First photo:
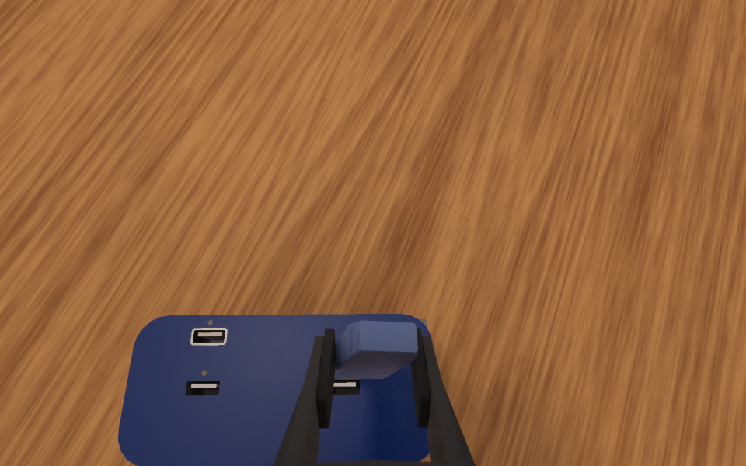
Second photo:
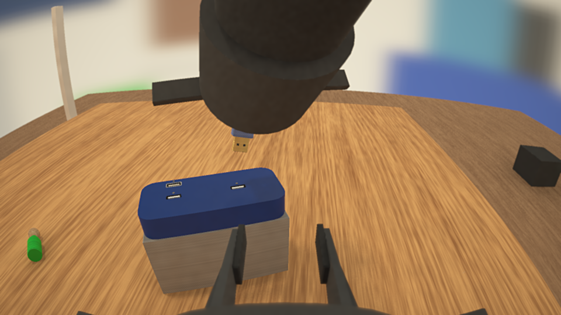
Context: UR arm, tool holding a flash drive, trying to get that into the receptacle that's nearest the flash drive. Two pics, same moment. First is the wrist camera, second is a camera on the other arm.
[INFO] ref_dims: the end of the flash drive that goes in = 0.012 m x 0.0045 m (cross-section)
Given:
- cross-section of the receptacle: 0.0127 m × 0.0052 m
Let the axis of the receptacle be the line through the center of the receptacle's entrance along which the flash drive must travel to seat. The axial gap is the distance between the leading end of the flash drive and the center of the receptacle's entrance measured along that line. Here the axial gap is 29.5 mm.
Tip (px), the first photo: (349, 371)
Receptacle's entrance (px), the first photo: (343, 387)
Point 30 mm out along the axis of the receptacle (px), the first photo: (336, 388)
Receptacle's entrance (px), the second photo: (238, 186)
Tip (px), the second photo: (239, 151)
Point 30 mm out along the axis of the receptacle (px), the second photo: (235, 153)
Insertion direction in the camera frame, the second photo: [-0.01, 0.89, 0.45]
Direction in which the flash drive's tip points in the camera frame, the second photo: [-0.20, 0.95, 0.23]
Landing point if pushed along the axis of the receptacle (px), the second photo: (241, 183)
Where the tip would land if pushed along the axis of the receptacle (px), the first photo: (353, 373)
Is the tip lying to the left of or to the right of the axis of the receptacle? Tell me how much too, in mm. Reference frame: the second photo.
3.1 mm right
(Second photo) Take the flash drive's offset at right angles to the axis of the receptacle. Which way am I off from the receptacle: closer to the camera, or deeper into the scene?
Deeper into the scene.
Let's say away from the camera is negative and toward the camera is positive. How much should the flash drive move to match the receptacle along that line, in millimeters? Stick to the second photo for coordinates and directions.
+5.6 mm
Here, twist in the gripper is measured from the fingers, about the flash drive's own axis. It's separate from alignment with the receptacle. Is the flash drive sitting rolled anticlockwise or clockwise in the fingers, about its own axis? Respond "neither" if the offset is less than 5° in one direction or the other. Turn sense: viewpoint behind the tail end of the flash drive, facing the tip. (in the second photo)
neither
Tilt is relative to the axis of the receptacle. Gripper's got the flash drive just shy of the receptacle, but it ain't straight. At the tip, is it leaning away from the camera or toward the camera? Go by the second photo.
Toward
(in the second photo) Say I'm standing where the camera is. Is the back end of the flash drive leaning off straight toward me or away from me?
Away
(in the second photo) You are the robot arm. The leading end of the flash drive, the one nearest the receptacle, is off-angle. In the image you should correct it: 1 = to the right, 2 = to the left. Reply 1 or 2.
1
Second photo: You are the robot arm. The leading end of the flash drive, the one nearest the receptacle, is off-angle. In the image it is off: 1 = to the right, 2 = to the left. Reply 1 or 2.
2
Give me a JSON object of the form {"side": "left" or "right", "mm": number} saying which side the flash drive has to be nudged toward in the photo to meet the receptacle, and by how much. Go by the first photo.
{"side": "left", "mm": 3.9}
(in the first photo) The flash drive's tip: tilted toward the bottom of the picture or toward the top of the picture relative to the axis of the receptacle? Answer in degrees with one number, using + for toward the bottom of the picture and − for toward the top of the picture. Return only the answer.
+9
